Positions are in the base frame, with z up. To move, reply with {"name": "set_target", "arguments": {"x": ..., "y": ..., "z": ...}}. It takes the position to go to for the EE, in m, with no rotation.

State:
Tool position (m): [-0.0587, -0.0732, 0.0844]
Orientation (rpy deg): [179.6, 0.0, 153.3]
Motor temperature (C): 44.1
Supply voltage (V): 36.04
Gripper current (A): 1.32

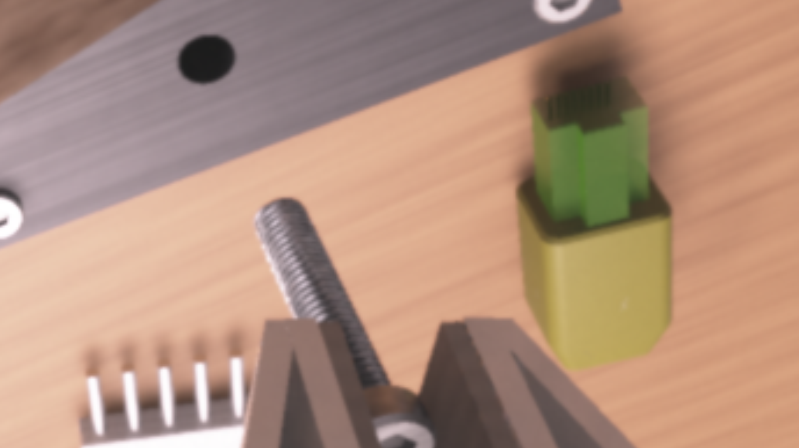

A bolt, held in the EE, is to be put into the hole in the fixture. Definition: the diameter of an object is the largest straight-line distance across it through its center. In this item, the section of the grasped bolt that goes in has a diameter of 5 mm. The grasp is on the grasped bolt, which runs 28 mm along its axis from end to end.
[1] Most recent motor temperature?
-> 44.1 C

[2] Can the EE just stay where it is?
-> {"name": "set_target", "arguments": {"x": -0.0587, "y": -0.0732, "z": 0.0844}}

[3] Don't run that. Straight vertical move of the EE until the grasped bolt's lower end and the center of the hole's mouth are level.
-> {"name": "set_target", "arguments": {"x": -0.0587, "y": -0.0732, "z": 0.0600}}
